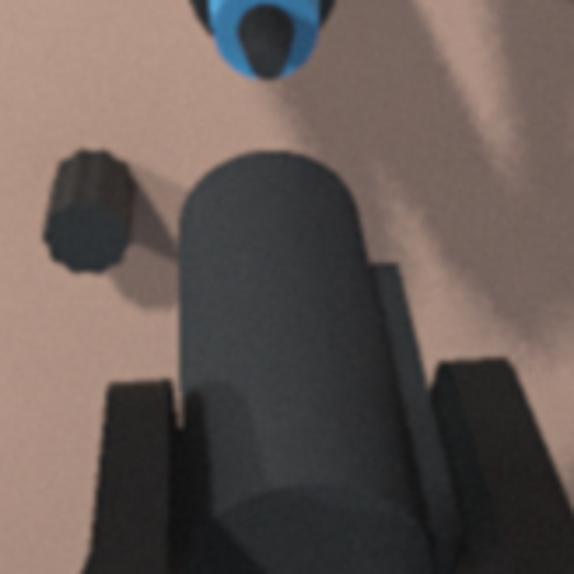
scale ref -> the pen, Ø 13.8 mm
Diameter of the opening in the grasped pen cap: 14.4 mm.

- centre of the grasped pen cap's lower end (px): [268, 229]
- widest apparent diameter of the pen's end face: 37 px
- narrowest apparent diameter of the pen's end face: 34 px
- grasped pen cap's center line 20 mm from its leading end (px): [282, 354]
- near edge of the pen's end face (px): [266, 47]
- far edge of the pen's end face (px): [268, 81]
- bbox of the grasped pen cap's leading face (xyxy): [177, 148, 358, 304]
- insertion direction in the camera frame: [-0.02, -0.65, 0.76]
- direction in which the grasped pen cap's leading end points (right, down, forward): [-0.06, -0.63, 0.77]
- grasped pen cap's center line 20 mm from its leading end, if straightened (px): [275, 357]
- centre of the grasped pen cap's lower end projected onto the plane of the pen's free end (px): [261, 91]

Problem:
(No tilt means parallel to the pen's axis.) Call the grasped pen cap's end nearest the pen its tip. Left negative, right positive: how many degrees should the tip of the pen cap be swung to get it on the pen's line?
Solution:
2°

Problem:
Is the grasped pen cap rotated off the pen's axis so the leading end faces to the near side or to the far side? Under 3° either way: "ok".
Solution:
ok

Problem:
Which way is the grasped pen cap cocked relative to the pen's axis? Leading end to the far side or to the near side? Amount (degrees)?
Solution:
1° to the far side

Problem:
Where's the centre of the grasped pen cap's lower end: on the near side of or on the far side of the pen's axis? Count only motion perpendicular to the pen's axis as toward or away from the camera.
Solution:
far side

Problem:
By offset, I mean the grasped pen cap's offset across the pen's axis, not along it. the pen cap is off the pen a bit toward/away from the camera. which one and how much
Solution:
away, 3.3 mm
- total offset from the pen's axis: 3.4 mm
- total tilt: 2°
